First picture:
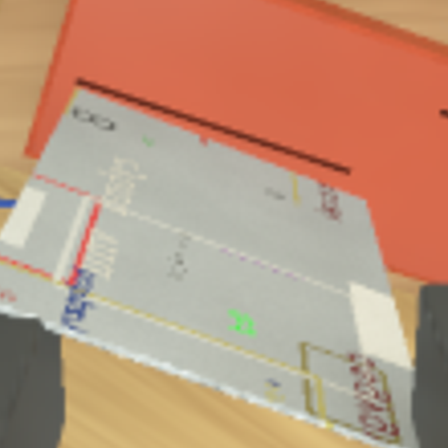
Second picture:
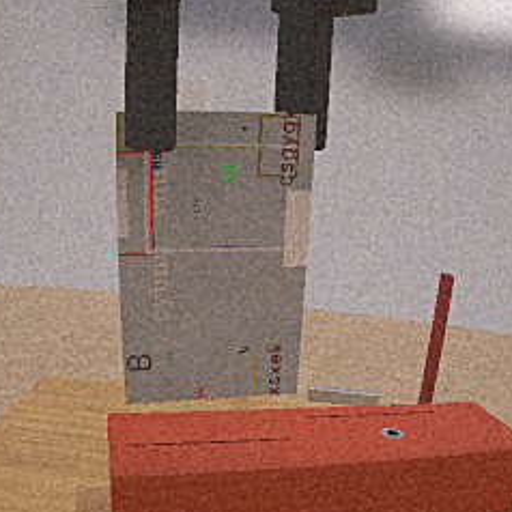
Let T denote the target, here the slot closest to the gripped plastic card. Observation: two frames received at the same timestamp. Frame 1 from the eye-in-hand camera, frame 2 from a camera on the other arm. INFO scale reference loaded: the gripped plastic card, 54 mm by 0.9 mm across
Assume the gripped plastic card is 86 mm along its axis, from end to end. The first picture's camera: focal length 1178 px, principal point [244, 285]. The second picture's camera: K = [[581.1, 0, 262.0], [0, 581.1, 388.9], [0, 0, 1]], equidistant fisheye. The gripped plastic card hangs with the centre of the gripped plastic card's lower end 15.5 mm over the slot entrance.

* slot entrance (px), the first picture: [216, 127]
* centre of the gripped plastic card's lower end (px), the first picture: [223, 147]
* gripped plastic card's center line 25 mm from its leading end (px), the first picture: [220, 194]
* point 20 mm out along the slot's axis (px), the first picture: [225, 153]
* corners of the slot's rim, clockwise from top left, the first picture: [83, 79], [346, 167], [344, 173], [81, 86]
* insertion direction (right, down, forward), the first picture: [-0.09, -0.34, 0.93]
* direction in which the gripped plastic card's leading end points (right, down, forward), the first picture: [0.00, -0.40, 0.92]
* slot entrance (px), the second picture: [210, 442]
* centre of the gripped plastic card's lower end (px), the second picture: [212, 398]
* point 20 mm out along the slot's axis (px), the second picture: [213, 384]
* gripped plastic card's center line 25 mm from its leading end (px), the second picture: [213, 323]
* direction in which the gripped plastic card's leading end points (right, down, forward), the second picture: [-0.05, 0.89, 0.46]
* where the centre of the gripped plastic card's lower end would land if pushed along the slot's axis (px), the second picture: [210, 442]
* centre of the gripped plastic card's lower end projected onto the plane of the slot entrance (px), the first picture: [216, 127]

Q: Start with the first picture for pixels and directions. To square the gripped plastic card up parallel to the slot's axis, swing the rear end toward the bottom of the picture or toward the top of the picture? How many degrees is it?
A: 4 deg up

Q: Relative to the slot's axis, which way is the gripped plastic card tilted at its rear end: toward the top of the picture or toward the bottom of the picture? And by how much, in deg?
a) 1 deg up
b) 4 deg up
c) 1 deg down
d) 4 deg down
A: d

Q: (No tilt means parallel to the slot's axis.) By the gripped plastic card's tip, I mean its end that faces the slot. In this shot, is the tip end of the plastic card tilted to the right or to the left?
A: It's tilted to the right.

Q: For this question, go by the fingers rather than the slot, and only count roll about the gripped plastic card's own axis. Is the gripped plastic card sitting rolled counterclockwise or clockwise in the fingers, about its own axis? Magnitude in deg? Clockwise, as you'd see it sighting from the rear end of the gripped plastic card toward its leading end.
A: 22 deg clockwise

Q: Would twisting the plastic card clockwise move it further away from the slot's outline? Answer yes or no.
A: Yes
